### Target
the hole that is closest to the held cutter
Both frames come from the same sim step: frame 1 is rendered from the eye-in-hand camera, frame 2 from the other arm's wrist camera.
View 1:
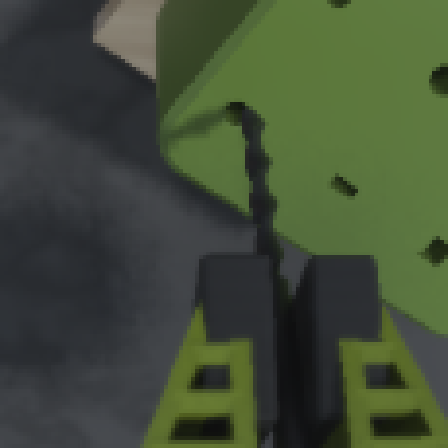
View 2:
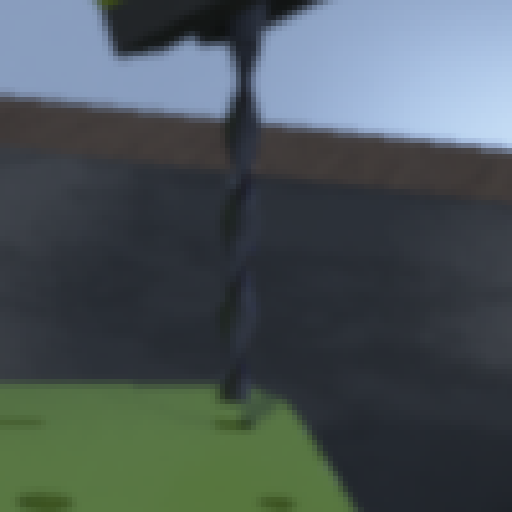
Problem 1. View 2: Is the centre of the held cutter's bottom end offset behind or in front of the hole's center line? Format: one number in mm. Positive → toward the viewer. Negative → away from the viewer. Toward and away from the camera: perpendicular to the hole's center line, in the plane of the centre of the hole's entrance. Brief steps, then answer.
View 2: leading end at (234, 401), hole at (233, 423)
View 1: leading end at (252, 114), hole at (236, 114)
Let g be the gap along the axis, d the offset away from view 2's camera, and s the offset to the right in view 2
s ≈ -0.1 mm
In view 2 it looks 2.0 mm out along the axis: 0.95 g + 0.31 d = 2.0
In view 1 it looks 2.0 mm across the axis (right is positive): -0.85 d - 0.53 s = 2.0
Solving: g = 2.9 mm, d = -2.3 mm
Answer: 2.3
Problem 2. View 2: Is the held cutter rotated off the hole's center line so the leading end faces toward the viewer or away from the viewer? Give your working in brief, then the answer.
If it were straight, the held cutter would be seen about 72° from end-on
It's seen about 76° from end-on
Its rear end leans 76 - 72 = 4° away from the viewer, so its leading end points toward the viewer
Answer: toward
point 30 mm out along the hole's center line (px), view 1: (257, 248)
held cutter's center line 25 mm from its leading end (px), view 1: (268, 238)
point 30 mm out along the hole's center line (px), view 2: (256, 101)
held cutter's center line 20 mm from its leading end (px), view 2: (240, 183)
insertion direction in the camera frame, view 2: [-0.03, 0.93, 0.36]
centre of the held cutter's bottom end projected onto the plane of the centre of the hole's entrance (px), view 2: (231, 431)
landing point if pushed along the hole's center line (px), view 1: (250, 104)
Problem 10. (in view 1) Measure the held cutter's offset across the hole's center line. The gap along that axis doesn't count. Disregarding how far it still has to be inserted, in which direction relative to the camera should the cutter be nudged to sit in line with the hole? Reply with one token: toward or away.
away
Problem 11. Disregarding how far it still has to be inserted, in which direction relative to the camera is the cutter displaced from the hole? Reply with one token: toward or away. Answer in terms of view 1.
toward
